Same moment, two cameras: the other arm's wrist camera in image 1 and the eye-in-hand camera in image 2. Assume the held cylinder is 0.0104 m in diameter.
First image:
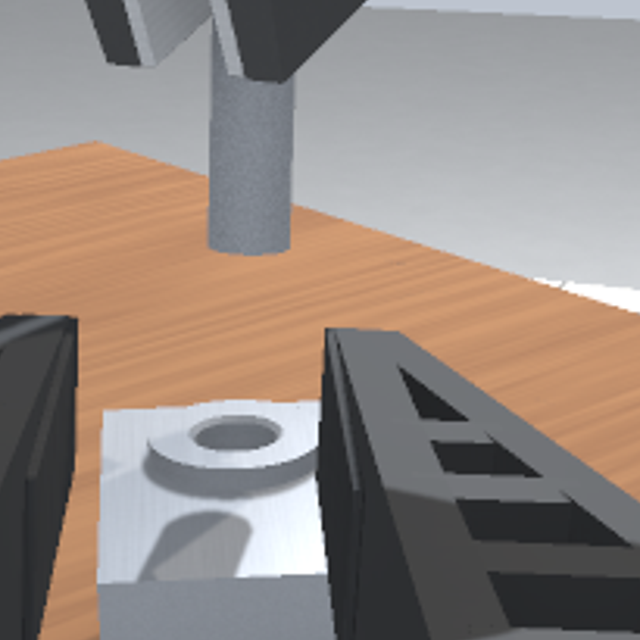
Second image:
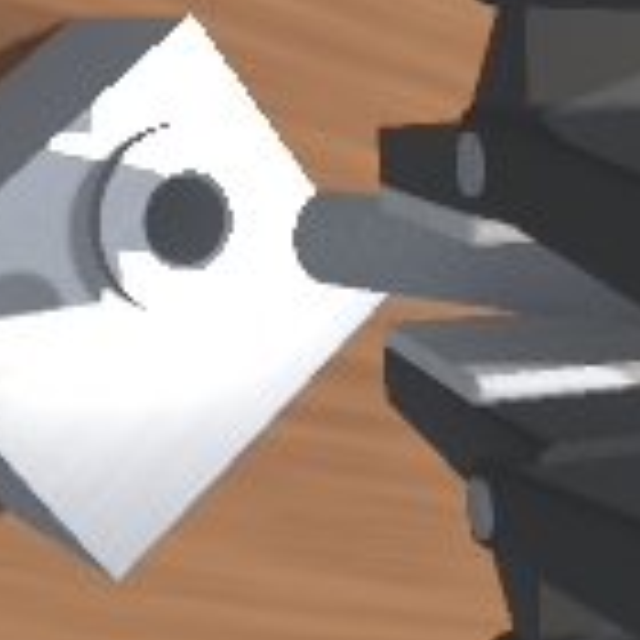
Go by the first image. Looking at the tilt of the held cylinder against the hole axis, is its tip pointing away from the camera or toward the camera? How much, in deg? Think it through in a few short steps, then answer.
If it were straight, the held cylinder would be seen about 73° from end-on
It's seen about 78° from end-on
Its tail end leans 78 - 73 = 5° away from the camera, so its tip points toward the camera
Final answer: Toward, 5 deg

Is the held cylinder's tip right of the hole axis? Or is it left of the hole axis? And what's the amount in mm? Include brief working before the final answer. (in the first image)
Tip at (248, 246), hole at (235, 432)
Gap along the axis ≈ 23.6 mm
Pushed straight in, it lands at (253, 420)
Its miss has a component of 18.0 px right
Scale that way ≈ 7.76 px/mm
Offset = 18.0 / 7.76 = 2.3 mm
Final answer: Right, 2.3 mm

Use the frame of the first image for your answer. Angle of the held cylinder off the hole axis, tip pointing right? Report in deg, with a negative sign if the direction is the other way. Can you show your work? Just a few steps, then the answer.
Tip at (248, 246)
20 mm back along its center line: (252, 87)
If it were straight, that would be at (245, 90)
The difference has a component of 7.8 px right
At about 8.17 px/mm, that's 7.8 / 8.17 = 1.0 mm
Its tail end leans asin(1.0 / 20) = 3° that way, so its tip points left
Final answer: -3

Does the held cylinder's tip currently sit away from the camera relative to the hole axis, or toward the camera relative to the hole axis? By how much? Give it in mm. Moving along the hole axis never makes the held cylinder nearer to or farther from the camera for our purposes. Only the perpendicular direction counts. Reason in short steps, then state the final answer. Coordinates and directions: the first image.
The first image: tip at (248, 246), hole at (235, 432)
The second image: tip at (331, 236), hole at (188, 221)
Let g be the gap along the axis, d the offset away from the first image's camera, and s the offset to the right in the first image
s ≈ 2.3 mm
In the first image it looks 23.3 mm out along the axis: 0.92 g + 0.39 d = 23.3
In the second image it looks -1.5 mm across the axis (down is positive): -0.76 d + 0.65 s = -1.5
Solving: g = 23.7 mm, d = 3.9 mm
Final answer: Away, 3.9 mm
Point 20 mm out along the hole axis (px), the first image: (231, 284)
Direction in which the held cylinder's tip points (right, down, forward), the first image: [-0.02, 0.97, 0.25]
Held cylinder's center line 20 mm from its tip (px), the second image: (461, 251)
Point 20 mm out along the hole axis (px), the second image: (277, 239)
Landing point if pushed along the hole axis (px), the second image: (222, 215)
